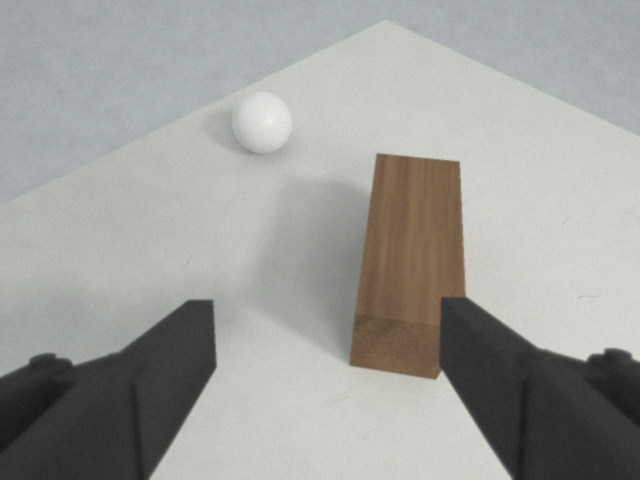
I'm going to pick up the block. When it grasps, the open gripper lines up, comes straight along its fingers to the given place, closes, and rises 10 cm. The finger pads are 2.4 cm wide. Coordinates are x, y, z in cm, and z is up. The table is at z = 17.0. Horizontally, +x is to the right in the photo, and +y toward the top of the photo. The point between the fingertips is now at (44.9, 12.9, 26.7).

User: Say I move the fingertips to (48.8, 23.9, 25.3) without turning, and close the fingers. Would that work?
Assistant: No
